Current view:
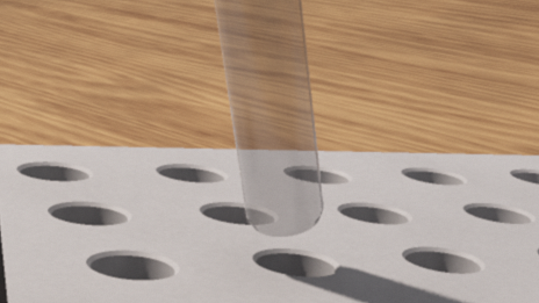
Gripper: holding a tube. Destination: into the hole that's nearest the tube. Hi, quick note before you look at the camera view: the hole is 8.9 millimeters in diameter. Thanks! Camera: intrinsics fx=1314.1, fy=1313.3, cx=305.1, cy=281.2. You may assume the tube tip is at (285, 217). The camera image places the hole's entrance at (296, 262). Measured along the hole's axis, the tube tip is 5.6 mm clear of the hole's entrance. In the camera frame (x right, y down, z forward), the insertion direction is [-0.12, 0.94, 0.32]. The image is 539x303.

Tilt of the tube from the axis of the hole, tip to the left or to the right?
right

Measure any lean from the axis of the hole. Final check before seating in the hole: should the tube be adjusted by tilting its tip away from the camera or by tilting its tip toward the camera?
It should be adjusted by tilting its tip 18° toward the camera.

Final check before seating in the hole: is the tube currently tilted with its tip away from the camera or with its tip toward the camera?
It is tilted with its tip 18° away from the camera.

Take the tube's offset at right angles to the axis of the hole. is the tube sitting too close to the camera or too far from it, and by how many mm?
too close to the camera, 2.4 mm

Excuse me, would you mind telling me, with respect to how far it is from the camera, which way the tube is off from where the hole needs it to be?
Too near the camera
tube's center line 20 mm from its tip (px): (263, 47)
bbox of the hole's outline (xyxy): [256, 249, 336, 275]
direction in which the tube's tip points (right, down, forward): [0.10, 0.81, 0.58]
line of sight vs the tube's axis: 57°
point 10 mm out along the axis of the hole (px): (306, 174)
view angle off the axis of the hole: 72°
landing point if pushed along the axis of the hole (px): (280, 267)
